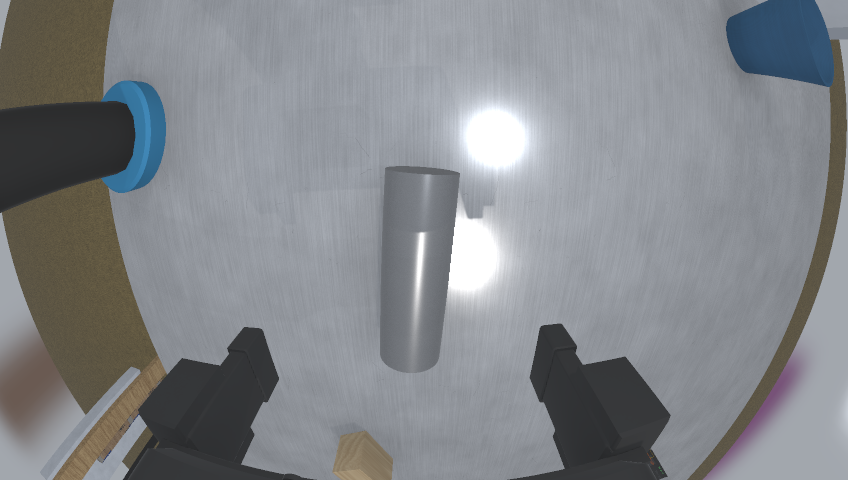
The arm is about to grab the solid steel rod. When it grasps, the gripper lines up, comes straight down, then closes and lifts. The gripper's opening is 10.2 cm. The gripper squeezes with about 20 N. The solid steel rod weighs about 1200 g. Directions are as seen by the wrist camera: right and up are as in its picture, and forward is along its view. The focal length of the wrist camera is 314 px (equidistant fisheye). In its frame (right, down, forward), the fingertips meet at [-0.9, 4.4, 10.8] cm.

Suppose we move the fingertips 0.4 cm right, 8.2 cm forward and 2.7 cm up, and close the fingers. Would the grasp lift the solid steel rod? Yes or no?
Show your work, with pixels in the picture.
Open fingertips: [334, 269] and [497, 265]
Their height above the table: 1.3 cm
Way in: clear.
The fingers overlap it by 2.7 cm from their tips.
Width at the pads: 4.2 cm
Once gripped, the pads press on it about 5° from head-on.
Weight: about 1200 g
Center of mass: [415, 273], 0.0 cm horizontally from the middle of where it's gripped
The pads can hold that.
Answer: Yes

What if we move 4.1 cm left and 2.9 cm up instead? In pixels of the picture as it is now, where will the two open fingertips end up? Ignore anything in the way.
[190, 279] and [427, 281]

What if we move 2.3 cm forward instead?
[293, 338] and [517, 335]
